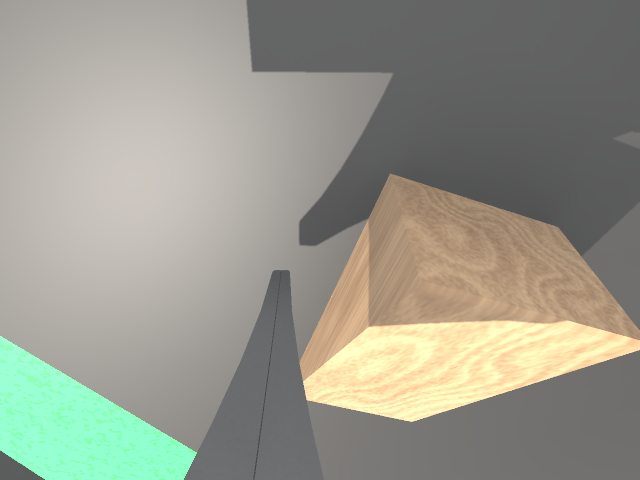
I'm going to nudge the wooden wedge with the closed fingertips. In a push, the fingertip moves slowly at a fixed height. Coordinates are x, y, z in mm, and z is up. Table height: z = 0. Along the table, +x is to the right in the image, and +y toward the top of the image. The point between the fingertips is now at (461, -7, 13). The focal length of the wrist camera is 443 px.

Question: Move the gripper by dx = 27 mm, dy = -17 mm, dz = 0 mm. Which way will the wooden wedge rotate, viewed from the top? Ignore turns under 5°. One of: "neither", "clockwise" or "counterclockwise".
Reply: counterclockwise

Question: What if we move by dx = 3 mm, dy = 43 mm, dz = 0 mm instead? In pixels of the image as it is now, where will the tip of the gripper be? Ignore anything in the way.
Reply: (284, 130)

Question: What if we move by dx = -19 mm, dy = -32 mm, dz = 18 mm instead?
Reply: (218, 404)

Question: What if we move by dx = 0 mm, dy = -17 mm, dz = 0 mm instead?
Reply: (285, 323)
